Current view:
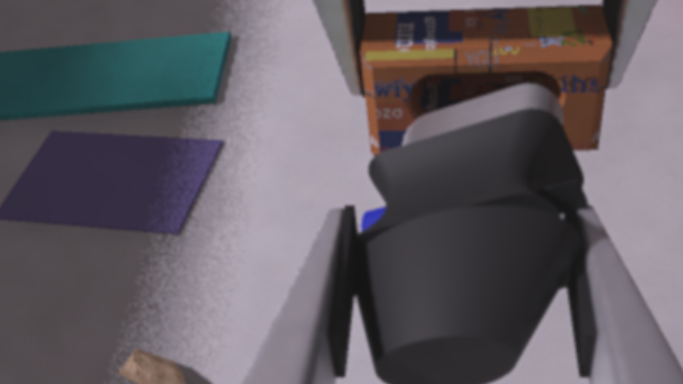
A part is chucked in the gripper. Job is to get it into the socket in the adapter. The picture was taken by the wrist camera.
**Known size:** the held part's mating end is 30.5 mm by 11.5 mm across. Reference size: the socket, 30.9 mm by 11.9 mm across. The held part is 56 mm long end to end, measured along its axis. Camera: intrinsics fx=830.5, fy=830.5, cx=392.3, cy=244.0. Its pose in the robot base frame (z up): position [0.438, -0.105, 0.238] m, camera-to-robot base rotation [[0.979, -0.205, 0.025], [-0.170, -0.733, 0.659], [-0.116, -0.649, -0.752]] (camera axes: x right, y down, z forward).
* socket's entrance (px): [485, 99]
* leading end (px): [482, 123]
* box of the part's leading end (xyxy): [410, 84, 558, 158]
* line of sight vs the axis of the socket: 33°
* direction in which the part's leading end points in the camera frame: [0.17, -0.70, 0.70]
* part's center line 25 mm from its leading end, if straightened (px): [486, 211]
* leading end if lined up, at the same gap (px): [487, 145]
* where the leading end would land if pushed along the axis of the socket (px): [479, 77]
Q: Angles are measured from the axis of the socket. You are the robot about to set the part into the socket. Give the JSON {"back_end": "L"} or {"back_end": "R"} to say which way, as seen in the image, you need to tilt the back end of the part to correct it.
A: {"back_end": "R"}
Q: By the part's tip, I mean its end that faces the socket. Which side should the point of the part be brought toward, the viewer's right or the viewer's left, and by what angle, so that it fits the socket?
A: The viewer's left, 7°
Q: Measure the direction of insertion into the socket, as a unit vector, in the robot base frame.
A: [0.21, 0.97, -0.11]
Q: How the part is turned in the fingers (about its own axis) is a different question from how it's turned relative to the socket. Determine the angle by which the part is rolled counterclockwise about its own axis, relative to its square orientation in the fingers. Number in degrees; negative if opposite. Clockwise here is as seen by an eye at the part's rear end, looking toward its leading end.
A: 23
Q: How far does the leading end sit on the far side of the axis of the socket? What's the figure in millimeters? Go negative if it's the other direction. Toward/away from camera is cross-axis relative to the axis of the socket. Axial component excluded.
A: -5
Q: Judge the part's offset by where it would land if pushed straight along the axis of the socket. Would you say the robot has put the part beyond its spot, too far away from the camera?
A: No
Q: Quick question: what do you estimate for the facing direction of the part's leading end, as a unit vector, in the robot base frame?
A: [0.32, 0.94, -0.09]
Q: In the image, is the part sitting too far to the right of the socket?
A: No
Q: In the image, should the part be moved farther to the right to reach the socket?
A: Yes
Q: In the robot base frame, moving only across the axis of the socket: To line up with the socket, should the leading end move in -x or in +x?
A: +x
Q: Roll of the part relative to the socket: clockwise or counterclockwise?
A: counterclockwise
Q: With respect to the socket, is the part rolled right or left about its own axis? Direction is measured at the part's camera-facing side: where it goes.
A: left
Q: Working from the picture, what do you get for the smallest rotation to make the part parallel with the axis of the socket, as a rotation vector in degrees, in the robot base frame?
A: [-1, 1, 7]
